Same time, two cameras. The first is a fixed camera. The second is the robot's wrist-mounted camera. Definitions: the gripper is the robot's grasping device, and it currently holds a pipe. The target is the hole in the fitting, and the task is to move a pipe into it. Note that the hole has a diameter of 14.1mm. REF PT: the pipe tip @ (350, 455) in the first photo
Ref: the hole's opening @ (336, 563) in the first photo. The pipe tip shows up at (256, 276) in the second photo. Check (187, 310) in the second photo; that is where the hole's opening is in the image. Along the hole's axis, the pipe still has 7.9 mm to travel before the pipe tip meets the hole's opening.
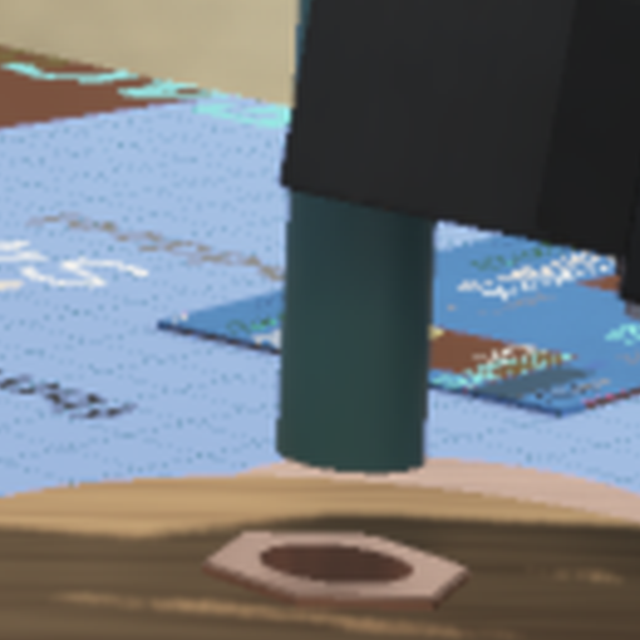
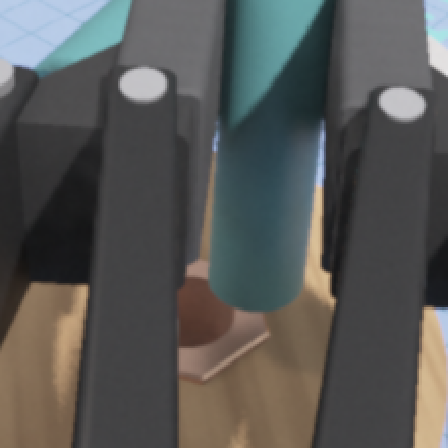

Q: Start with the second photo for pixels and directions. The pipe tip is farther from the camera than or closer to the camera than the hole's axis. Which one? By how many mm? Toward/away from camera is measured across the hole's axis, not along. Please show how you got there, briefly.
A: The second photo: lower end at (256, 276), hole at (187, 310)
The first photo: lower end at (350, 455), hole at (336, 563)
Let g be the gap along the axis, d the offset away from the second photo's camera, and s the offset to the right in the second photo
s ≈ 9.5 mm
In the second photo it looks 4.8 mm out along the axis: 0.71 g + 0.71 d - 0.03 s = 4.8
In the first photo it looks 0.8 mm across the axis (right is positive): -1.0 d - 0.01 s = 0.8
Solving: g = 8.1 mm, d = -0.9 mm
=> closer, 0.9 mm
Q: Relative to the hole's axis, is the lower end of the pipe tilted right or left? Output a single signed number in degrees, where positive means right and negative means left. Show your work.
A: Lower end at (256, 276)
30 mm back along its center line: (272, 101)
If it were straight, that would be at (272, 101)
The difference has a component of 0.0 px right
At about 7.68 px/mm, that's 0.0 / 7.68 = 0.0 mm
Its upper end leans asin(0.0 / 30) = 0° that way
=> 0
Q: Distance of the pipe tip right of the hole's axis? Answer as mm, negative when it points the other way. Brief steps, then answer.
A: Lower end at (256, 276), hole at (187, 310)
Gap along the axis ≈ 7.9 mm
Pushed straight in, it lands at (252, 318)
Its miss has a component of 66.1 px right
Scale that way ≈ 6.95 px/mm
Offset = 66.1 / 6.95 = 9.5 mm
=> 9.5
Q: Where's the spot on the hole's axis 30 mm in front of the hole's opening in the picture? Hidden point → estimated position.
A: (196, 142)
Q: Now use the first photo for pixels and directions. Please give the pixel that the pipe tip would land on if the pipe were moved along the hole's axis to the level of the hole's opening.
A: (345, 538)
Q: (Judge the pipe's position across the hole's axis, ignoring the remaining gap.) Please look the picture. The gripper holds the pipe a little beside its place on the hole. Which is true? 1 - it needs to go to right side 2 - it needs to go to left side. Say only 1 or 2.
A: 2
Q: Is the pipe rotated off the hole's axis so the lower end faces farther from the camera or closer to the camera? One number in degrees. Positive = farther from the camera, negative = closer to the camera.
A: 0
